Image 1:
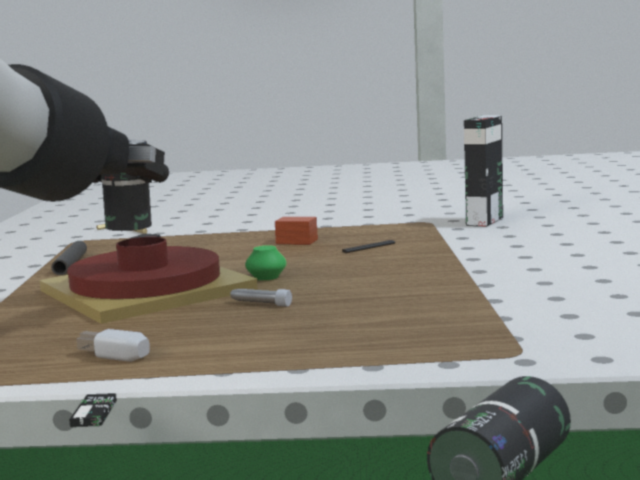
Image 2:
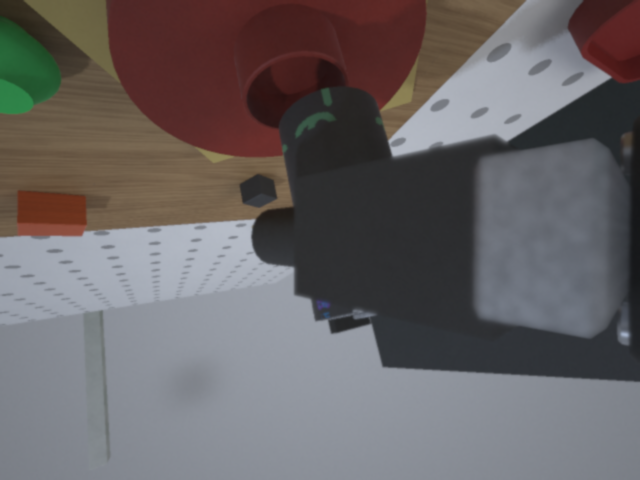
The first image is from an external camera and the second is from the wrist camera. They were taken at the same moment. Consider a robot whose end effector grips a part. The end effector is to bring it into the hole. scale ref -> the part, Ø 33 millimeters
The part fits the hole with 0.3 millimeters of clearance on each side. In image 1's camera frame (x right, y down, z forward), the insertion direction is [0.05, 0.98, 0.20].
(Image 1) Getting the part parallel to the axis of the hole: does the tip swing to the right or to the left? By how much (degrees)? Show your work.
Tip at (128,226)
30 mm back along its center line: (125,185)
If it were straight, that would be at (124,185)
The difference has a component of 1.1 px to the right
At about 1.44 px/mm, that's 1.1 / 1.44 = 0.8 mm
Its back end leans asin(0.8 / 30) = 2° that way, so its tip points to the left
Answer: 2 deg right
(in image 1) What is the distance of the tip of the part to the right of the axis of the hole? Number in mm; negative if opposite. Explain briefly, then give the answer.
Tip at (128,226), hole at (141,241)
Gap along the axis ≈ 11.8 mm
Pushed straight in, it lands at (130,243)
Its miss has a component of 11.1 px to the left
Scale that way ≈ 1.41 px/mm
Offset = 11.1 / 1.41 = 7.9 mm
Answer: -7.9
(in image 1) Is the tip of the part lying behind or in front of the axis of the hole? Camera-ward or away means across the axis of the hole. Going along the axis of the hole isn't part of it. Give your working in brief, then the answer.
Image 1: tip at (128,226), hole at (141,241)
Image 2: tip at (328,123), hole at (297,98)
Let g be the gap along the axis, d the offset away from image 1's camera, and s the offset to the right in image 1
s ≈ -7.9 mm
In image 1 it looks 11.3 mm out along the axis: 0.98 g + 0.19 d = 11.3
In image 2 it looks 9.7 mm out along the axis: 0.78 g + 0.59 d - 0.19 s = 9.7
Solving: g = 11.9 mm, d = -1.8 mm
Answer: in front
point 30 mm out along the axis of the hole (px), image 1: (137,200)
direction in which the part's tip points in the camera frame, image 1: [0.02, 0.98, 0.21]
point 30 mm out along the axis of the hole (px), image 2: (316,178)
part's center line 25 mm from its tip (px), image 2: (345,192)
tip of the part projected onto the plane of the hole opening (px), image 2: (320,93)
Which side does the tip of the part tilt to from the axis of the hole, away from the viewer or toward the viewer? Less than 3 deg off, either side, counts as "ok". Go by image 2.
ok
